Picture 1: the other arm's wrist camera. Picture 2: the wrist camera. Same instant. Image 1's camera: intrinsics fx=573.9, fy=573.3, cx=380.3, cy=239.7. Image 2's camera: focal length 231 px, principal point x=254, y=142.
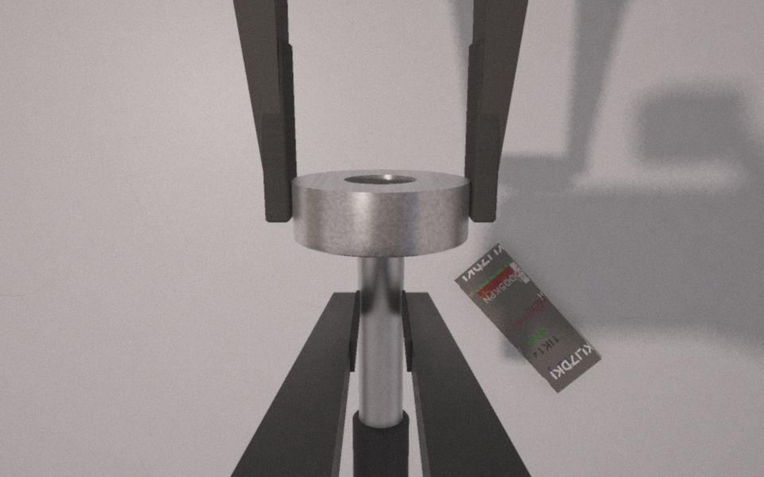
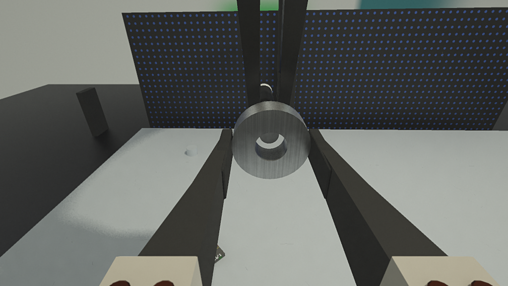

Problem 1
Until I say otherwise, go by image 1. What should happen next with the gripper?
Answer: It's lined up and straight, so guide it straight on.
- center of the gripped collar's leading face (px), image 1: x=380, y=235
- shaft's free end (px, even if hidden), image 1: x=380, y=243
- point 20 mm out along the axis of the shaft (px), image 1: x=380, y=156
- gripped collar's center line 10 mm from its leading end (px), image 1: x=380, y=192
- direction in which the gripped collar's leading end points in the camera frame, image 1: [0.00, 0.97, 0.23]
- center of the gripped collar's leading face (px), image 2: x=269, y=135
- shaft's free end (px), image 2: x=269, y=135
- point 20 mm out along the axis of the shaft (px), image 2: x=271, y=153
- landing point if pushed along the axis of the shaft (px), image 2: x=269, y=133
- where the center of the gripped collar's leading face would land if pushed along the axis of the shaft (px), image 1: x=380, y=244
